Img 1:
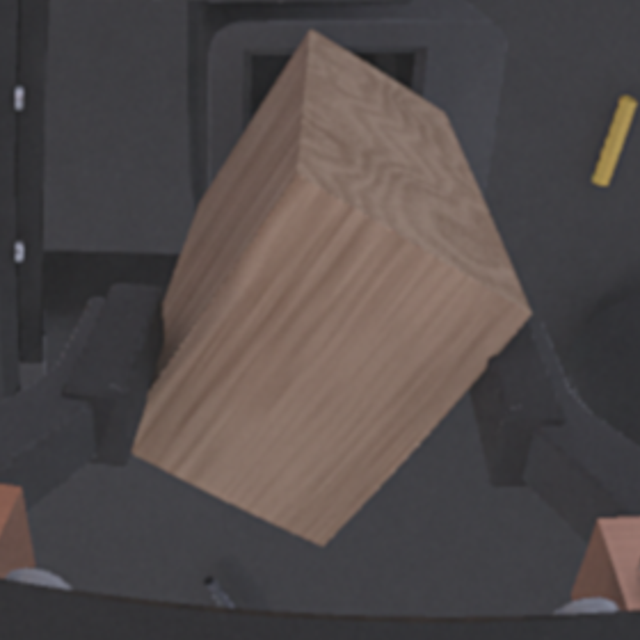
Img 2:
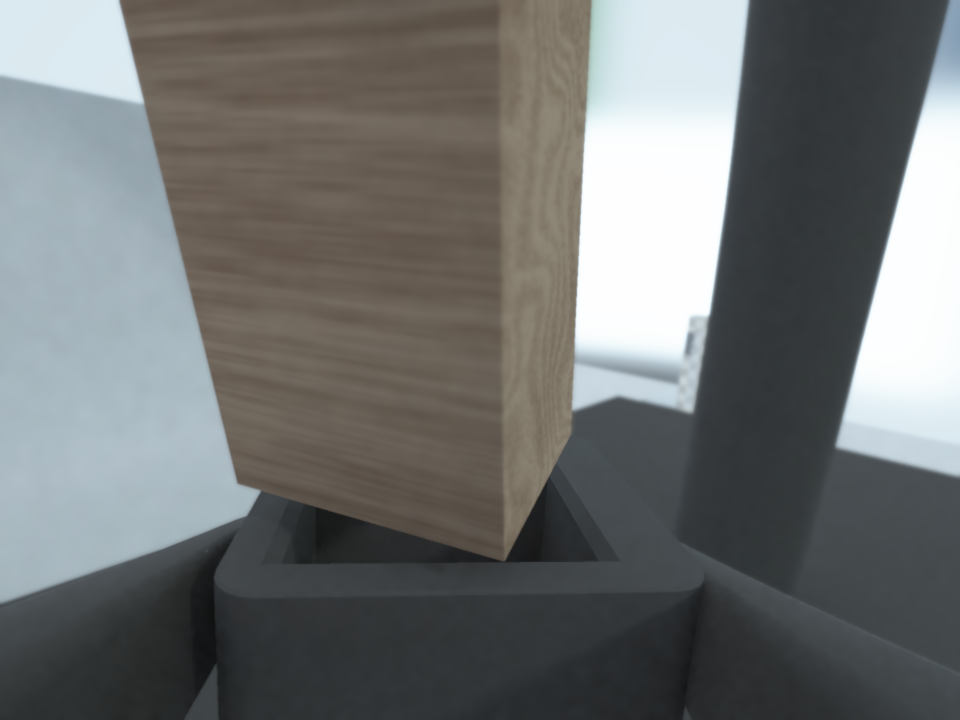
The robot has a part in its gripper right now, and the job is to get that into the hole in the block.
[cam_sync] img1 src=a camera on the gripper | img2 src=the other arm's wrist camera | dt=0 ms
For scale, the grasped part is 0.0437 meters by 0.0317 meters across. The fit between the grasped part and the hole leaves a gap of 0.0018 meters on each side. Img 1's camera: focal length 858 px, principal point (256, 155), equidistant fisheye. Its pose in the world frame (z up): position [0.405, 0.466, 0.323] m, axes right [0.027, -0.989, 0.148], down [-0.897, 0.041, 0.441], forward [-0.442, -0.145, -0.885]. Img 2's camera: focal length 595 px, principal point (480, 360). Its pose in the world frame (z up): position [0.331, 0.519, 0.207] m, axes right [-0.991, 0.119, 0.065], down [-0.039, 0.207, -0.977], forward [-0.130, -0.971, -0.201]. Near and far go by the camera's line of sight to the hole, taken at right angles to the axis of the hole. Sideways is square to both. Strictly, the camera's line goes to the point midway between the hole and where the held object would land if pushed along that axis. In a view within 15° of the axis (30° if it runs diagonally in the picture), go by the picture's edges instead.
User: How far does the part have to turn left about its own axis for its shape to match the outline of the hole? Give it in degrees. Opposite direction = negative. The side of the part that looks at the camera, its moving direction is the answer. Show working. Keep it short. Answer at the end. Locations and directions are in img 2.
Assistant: Across its tip, its midline runs from (303, 431) to (542, 488)
Matched to the hole, that would run from (274, 469) to (546, 446)
So it's rolled about 30° left
Answer: -30

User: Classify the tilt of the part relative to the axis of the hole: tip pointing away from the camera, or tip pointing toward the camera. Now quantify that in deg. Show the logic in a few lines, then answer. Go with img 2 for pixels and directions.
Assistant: If it were straight, the part would be seen about 69° from end-on
It's seen about 56° from end-on
Its tail end leans 69 - 56 = 13° toward the camera, so its tip points away from the camera
Answer: 13 degrees away

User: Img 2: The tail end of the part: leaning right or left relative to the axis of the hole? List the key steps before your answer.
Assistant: Tip at (413, 457)
50 mm back along its center line: (384, 126)
If it were straight, that would be at (426, 131)
The difference has a component of 37.5 px left
At about 7.47 px/mm, that's 37.5 / 7.47 = 5.0 mm
Its tail end leans asin(5.0 / 50) = 6° that way, so its tip points right
Answer: Left

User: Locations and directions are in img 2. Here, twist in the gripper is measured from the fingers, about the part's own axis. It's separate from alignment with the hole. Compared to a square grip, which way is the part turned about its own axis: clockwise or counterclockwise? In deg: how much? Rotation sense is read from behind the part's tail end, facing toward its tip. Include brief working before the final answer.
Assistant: Across its tip, its midline runs from (303, 431) to (542, 488)
Square in the fingers, that would run from (274, 469) to (546, 446)
So it's rolled about 29° clockwise
Answer: 29 degrees clockwise

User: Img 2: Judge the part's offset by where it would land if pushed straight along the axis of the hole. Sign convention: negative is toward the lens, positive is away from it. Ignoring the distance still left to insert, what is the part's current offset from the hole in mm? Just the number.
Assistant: -5.2

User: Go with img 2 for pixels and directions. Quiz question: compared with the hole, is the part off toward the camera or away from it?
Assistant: Toward it

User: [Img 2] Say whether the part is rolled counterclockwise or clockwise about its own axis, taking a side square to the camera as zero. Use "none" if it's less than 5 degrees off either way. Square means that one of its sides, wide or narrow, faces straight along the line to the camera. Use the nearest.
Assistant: Clockwise

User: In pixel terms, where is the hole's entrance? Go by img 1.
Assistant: (330, 159)

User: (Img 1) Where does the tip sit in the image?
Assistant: (319, 159)

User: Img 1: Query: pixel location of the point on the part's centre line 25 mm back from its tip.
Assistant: (318, 207)

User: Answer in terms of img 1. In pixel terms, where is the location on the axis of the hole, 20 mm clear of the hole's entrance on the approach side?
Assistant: (353, 204)

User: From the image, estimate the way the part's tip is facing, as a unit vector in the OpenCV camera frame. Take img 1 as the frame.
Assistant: [0.08, -0.33, 0.94]

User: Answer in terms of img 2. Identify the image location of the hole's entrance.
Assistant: (440, 502)

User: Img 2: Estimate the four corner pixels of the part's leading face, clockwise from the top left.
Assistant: (237, 484), (354, 391), (571, 434), (504, 561)

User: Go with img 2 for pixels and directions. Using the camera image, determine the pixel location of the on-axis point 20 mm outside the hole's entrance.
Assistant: (446, 391)

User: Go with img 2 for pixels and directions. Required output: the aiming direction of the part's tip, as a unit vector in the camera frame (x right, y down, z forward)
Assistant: [0.02, 0.90, 0.43]

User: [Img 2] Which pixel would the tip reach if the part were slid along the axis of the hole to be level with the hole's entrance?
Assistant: (410, 515)

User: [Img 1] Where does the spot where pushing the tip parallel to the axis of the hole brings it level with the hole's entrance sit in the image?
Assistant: (309, 138)
